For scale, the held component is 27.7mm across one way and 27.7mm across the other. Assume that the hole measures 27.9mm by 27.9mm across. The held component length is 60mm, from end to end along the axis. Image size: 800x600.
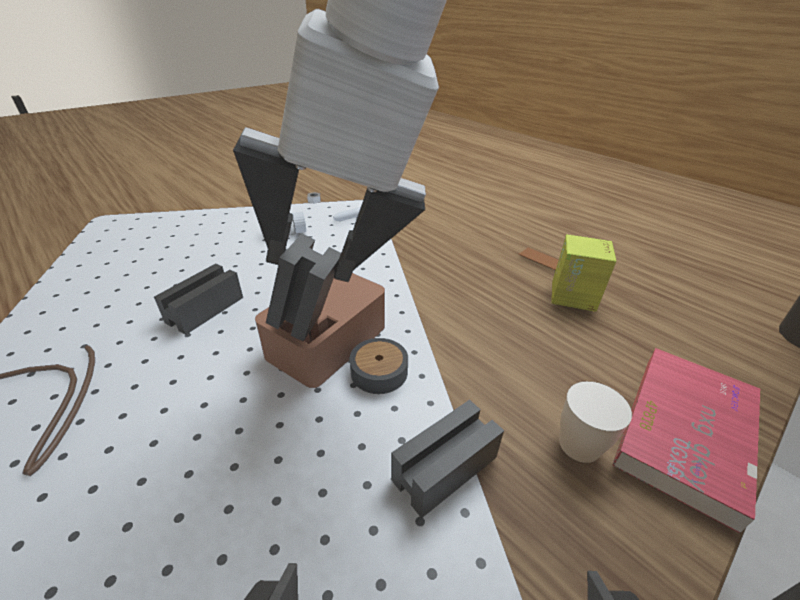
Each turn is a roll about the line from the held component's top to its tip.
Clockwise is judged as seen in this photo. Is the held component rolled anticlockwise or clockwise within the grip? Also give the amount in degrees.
clockwise, 18.6°
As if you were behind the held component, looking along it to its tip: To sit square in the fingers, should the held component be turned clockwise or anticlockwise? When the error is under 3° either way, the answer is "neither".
anticlockwise
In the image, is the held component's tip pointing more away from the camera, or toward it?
away
